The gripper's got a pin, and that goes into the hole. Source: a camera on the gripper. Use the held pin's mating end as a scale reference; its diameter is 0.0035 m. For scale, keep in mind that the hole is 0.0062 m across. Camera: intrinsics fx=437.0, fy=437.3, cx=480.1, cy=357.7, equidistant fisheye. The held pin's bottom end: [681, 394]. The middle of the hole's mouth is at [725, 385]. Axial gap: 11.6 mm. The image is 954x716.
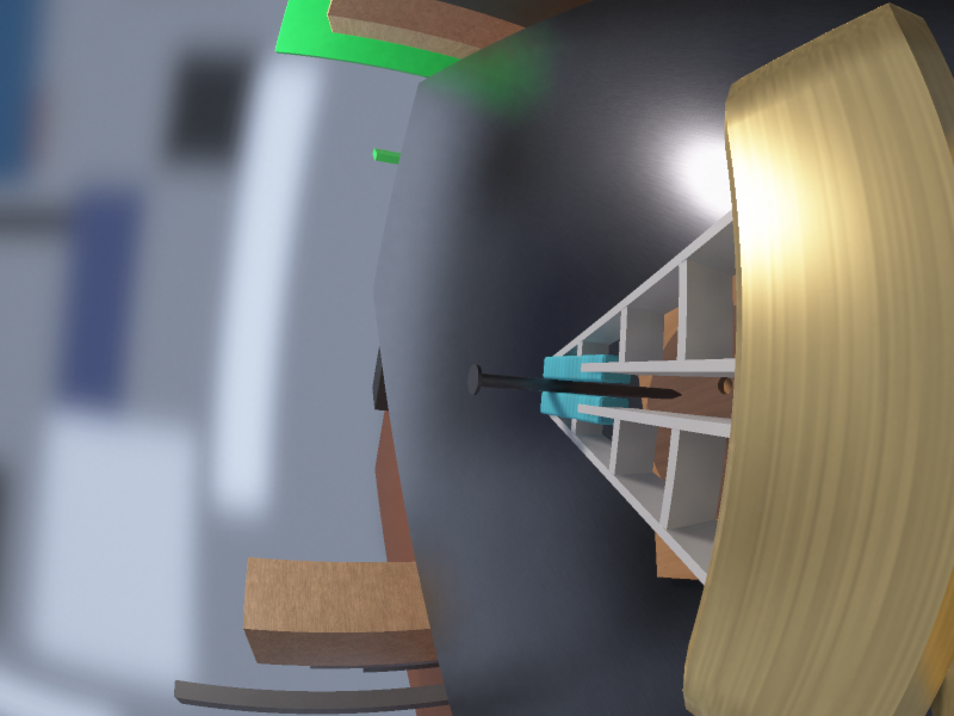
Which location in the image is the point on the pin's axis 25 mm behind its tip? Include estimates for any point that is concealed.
[627, 391]

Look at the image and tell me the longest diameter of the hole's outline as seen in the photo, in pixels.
18

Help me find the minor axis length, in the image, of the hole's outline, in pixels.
14

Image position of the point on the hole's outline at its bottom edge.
[724, 394]

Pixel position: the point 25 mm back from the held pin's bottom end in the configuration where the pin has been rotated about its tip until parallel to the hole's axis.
[627, 391]

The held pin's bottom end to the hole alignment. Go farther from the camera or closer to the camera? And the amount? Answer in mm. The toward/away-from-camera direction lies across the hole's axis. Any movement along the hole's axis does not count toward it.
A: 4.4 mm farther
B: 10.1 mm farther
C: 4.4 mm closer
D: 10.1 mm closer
D

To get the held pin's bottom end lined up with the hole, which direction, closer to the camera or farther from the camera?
closer
